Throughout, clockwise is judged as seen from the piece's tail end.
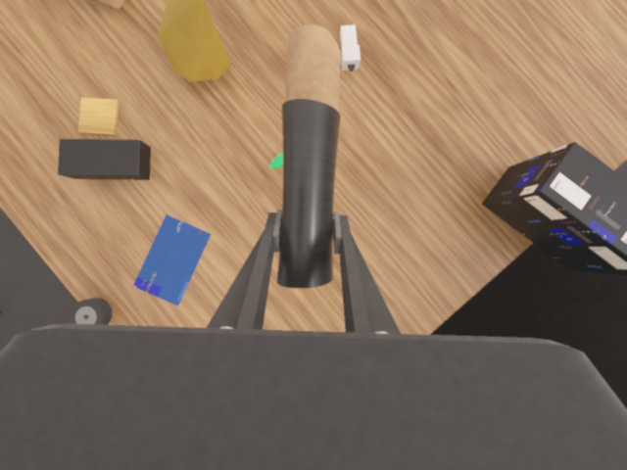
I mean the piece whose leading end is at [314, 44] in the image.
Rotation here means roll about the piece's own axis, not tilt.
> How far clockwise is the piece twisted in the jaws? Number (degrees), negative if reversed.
-27
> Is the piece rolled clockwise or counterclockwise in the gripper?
counterclockwise
